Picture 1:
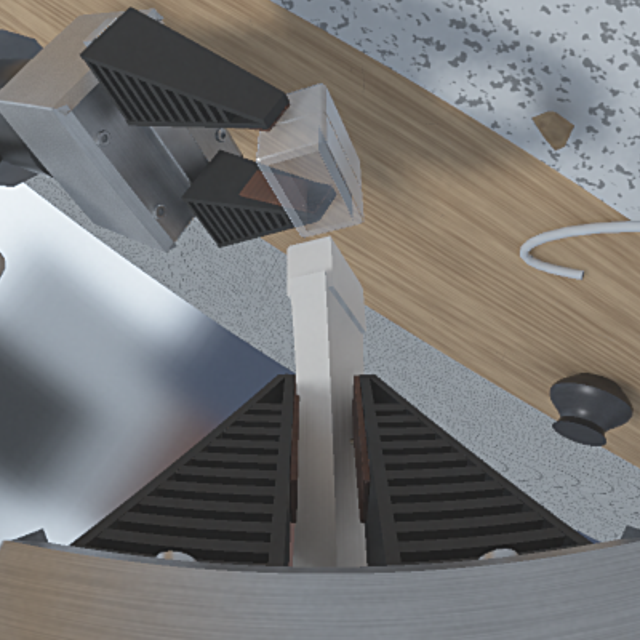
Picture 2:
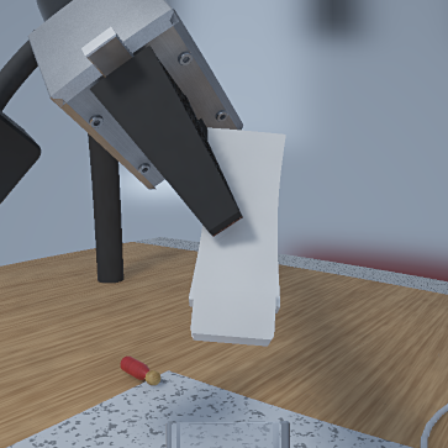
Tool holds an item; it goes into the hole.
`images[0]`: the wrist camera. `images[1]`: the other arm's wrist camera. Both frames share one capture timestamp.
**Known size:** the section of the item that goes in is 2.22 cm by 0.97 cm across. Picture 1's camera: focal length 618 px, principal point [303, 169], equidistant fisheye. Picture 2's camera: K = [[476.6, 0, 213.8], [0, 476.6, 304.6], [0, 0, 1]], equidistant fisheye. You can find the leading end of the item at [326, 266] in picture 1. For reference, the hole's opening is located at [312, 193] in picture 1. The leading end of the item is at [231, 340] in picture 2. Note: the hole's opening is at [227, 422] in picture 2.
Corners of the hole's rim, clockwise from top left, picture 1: [268, 165], [318, 150], [353, 219], [307, 231]
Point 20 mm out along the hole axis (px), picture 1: [312, 256]
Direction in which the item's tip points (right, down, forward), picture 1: [-0.02, -0.74, 0.67]
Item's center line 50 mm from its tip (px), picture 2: [243, 180]
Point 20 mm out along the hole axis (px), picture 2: [226, 347]
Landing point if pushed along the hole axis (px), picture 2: [231, 423]
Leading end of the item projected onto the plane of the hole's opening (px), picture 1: [326, 194]

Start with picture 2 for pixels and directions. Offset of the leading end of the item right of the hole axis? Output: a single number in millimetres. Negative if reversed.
+1.2

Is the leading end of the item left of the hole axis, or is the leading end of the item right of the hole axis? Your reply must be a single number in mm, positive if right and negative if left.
+1.2

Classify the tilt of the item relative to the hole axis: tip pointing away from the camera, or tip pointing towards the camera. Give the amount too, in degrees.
0 deg

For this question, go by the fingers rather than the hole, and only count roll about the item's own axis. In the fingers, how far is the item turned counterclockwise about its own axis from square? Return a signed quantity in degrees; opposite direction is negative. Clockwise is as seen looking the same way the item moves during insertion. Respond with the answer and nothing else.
+22

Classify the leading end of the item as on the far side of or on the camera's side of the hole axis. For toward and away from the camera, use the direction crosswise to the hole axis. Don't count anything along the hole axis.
Far side

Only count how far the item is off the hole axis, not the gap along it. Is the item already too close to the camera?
No

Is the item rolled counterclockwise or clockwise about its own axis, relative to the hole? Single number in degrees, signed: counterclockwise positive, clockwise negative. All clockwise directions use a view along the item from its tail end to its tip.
0

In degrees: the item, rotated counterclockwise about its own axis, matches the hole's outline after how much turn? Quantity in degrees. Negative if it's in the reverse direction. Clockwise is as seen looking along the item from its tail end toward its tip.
0

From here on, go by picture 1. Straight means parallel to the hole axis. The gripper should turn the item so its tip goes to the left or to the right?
So the tip goes to the right.

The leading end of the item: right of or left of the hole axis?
Right

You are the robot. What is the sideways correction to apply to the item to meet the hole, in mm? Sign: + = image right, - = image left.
-3.3 mm
